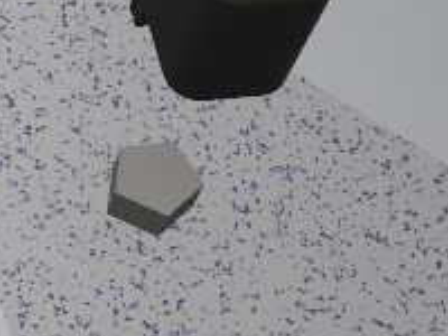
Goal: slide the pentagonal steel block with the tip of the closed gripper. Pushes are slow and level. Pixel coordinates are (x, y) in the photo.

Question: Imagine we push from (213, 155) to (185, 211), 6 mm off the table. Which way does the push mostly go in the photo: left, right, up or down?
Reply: down

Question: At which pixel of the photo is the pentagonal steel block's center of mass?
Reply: (151, 186)

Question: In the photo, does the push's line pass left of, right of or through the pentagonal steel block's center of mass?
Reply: Right of it

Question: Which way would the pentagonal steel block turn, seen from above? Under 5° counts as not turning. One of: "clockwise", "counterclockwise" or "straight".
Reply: clockwise
